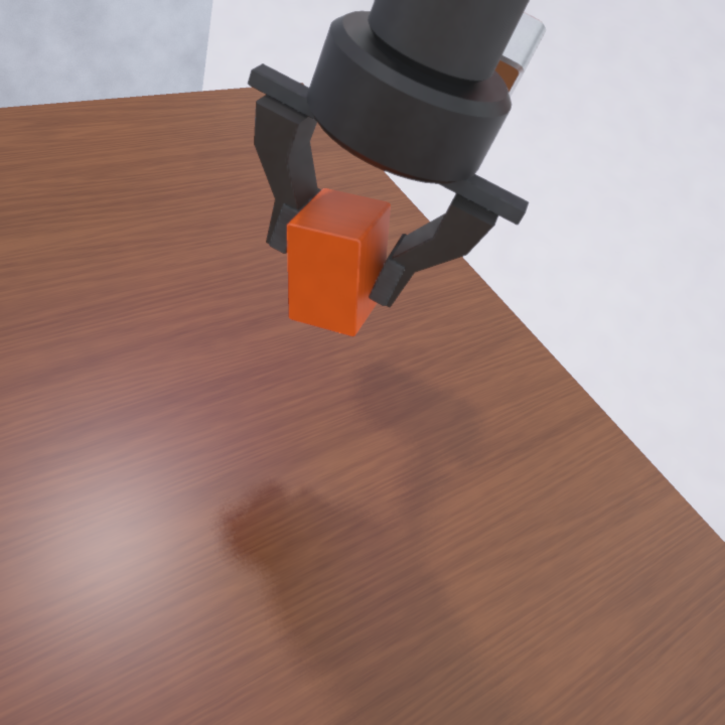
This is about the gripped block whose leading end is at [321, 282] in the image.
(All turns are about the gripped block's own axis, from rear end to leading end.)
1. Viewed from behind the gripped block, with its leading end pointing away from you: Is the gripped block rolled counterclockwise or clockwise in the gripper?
Clockwise
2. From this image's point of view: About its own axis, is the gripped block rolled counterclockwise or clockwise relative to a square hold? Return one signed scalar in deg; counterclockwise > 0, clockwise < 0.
18
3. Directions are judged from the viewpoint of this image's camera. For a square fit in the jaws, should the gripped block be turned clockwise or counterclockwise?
Clockwise
